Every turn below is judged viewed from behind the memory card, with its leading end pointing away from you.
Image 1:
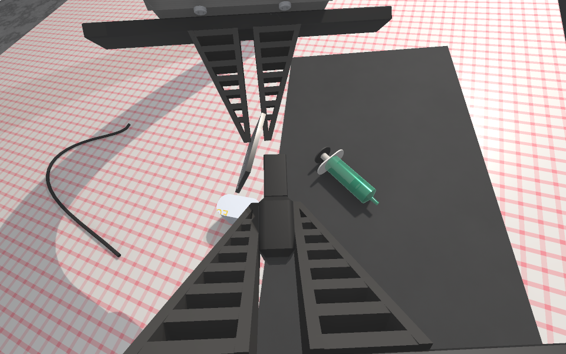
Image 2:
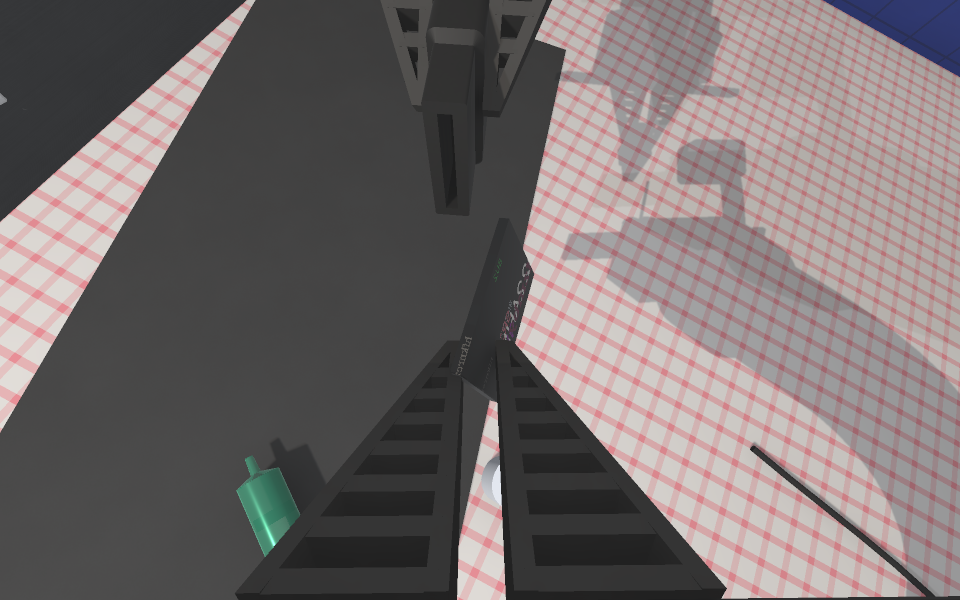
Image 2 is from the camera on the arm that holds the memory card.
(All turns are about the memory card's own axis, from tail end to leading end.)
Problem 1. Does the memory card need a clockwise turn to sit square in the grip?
yes
